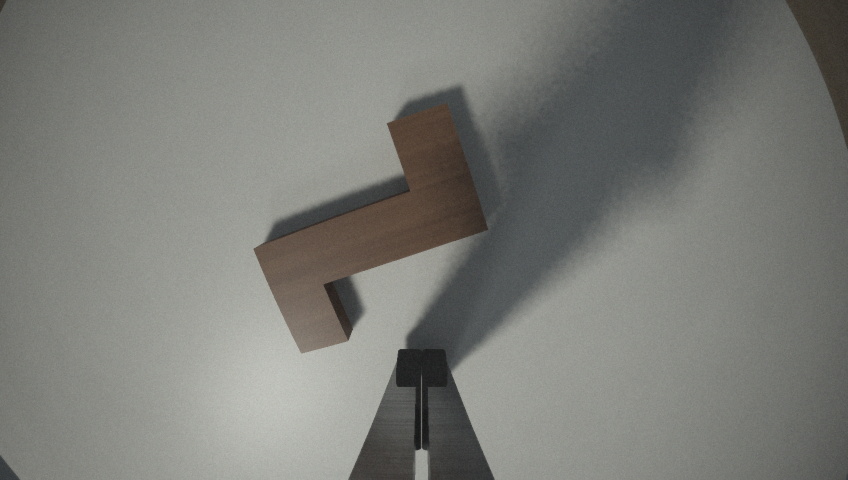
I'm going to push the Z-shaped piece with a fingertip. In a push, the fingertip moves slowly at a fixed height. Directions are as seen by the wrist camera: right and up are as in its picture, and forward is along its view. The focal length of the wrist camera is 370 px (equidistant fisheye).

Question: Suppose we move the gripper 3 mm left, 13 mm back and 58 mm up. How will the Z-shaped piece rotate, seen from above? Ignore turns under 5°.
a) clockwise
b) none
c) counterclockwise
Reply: c
